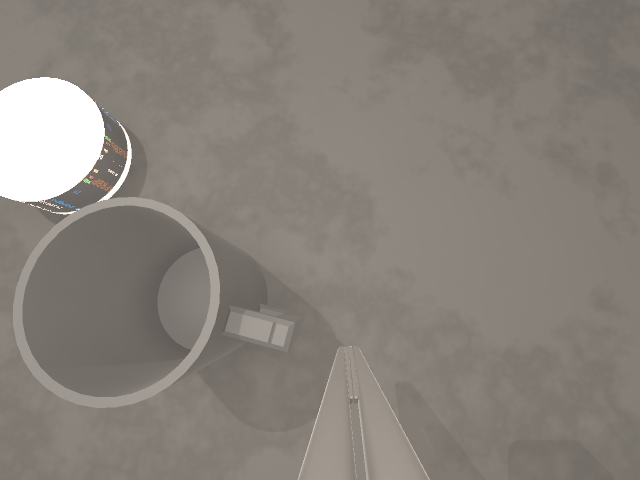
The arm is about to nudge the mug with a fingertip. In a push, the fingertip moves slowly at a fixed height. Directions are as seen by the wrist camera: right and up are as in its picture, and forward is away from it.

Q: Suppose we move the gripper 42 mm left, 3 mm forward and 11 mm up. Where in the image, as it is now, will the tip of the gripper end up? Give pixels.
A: (253, 322)

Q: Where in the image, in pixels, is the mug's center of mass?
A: (194, 300)

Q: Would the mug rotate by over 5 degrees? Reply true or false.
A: false

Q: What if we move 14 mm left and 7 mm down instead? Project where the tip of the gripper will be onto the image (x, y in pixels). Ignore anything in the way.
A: (316, 364)

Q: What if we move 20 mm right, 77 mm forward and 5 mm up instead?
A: (368, 302)

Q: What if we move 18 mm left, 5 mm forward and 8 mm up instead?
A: (308, 328)

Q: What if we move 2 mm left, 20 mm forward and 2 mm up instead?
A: (341, 330)
